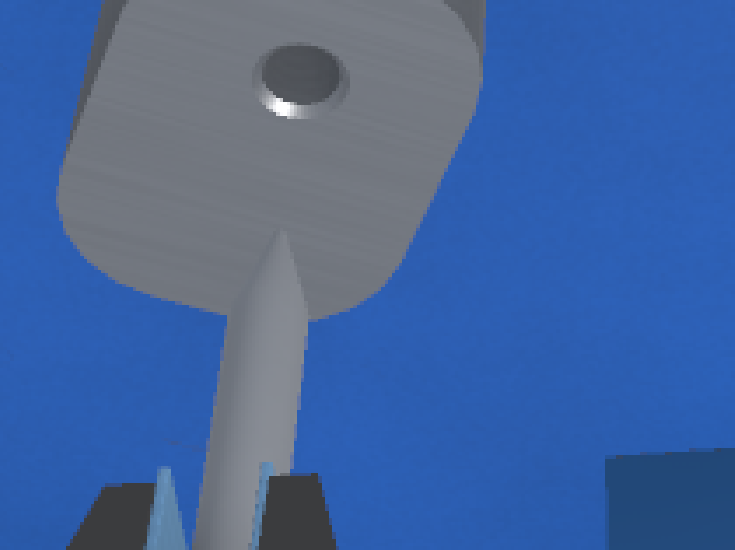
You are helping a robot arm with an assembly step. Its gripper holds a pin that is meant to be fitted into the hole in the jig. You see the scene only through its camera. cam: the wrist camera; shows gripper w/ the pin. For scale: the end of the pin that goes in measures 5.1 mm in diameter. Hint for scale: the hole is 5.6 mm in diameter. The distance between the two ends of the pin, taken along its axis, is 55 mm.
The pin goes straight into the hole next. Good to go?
Yes. It's lined up and straight, so slide it straight in.
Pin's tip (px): (280, 233)
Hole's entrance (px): (300, 81)
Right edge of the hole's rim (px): (339, 85)
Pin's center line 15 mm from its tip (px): (257, 404)
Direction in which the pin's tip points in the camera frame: [-0.05, -0.55, 0.84]
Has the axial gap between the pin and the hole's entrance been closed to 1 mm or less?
No
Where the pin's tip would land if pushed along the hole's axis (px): (301, 82)
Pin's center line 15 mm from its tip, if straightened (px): (256, 404)
